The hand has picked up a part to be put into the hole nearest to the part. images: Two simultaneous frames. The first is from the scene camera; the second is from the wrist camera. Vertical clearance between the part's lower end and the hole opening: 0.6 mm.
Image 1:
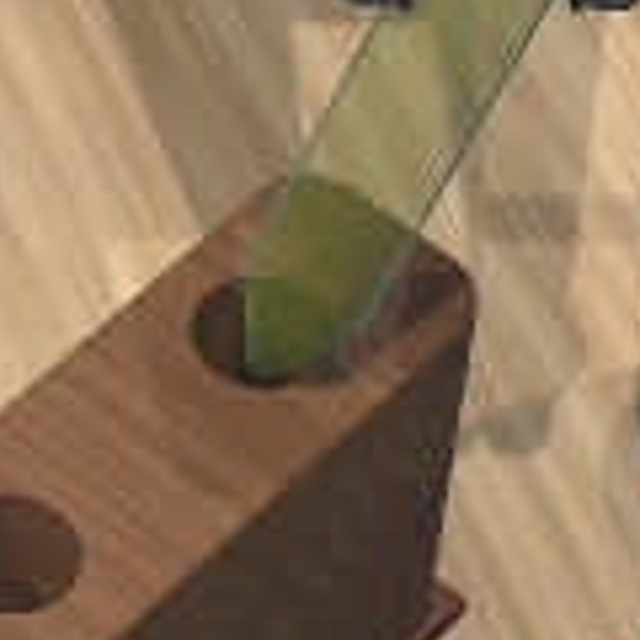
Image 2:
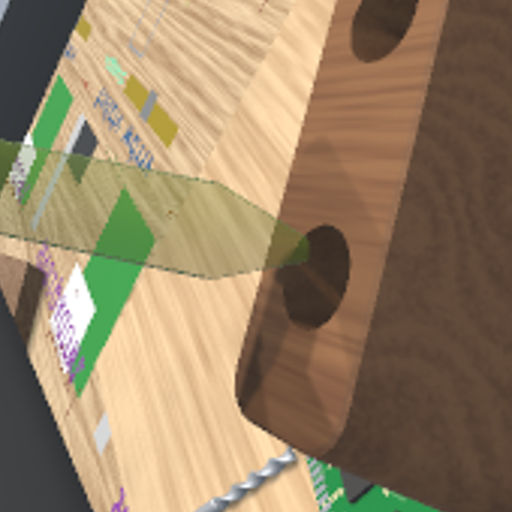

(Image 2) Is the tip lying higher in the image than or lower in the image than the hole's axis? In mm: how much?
Higher, 3.1 mm
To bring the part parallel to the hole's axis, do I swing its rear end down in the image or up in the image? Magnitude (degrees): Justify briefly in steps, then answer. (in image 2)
Tip at (304, 249)
30 mm back along its center line: (94, 206)
If it were straight, that would be at (111, 171)
The difference has a component of 39.5 px down in the image
At about 6.73 px/mm, that's 39.5 / 6.73 = 5.9 mm
Its rear end leans asin(5.9 / 30) = 11° that way, so its tip points up in the image
Final answer: Up, 11 degrees
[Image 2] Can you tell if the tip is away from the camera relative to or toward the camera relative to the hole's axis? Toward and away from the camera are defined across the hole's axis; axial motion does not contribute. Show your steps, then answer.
Image 2: tip at (304, 249), hole at (315, 276)
Image 1: tip at (265, 363), hole at (262, 332)
Let g be the gap along the axis, d the offset away from image 2's camera, and s the offset downward in image 2
s ≈ -3.1 mm
In image 2 it looks 2.3 mm out along the axis: 0.87 g + 0.5 d + 0.01 s = 2.3
In image 1 it looks -3.1 mm out along the axis: 0.64 g - 0.49 d + 0.59 s = -3.1
Solving: g = 0.7 mm, d = 3.5 mm
Final answer: Away
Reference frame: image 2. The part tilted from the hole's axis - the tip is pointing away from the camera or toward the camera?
Toward
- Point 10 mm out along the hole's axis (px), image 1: (269, 270)
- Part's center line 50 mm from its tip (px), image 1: (437, 55)
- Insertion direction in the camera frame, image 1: [-0.01, 0.72, 0.69]
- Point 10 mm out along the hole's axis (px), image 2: (248, 249)
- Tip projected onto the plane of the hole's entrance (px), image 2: (308, 250)
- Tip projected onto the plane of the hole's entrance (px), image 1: (265, 367)
